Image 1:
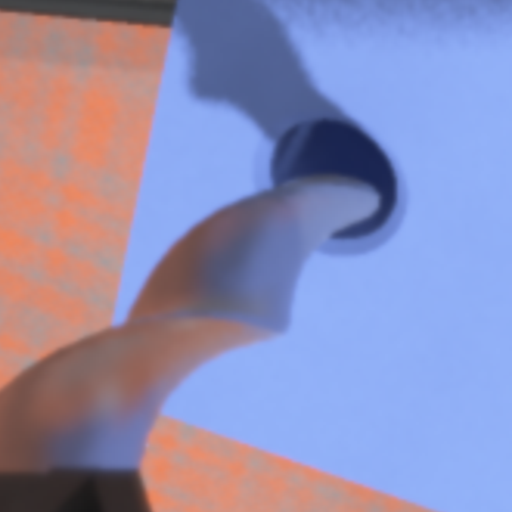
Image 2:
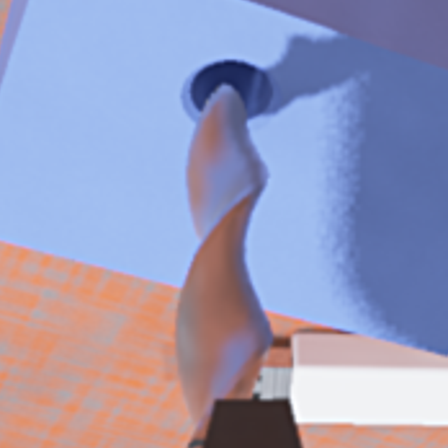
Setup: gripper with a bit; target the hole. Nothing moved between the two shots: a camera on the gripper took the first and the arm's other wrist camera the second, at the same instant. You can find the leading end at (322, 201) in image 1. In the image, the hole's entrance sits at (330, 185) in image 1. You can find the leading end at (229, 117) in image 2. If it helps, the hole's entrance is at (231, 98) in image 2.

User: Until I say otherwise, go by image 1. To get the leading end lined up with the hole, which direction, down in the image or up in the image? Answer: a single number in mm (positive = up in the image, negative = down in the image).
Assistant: 0.1
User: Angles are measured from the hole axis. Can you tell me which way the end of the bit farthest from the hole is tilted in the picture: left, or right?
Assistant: Left
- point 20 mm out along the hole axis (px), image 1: (221, 322)
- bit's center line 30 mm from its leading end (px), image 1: (77, 435)
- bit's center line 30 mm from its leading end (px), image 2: (223, 368)
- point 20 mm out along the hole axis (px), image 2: (227, 261)
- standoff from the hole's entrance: 2.4 mm
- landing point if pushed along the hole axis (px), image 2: (229, 99)
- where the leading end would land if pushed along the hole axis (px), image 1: (333, 187)
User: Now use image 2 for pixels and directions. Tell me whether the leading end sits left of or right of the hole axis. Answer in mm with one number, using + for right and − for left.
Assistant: -0.1
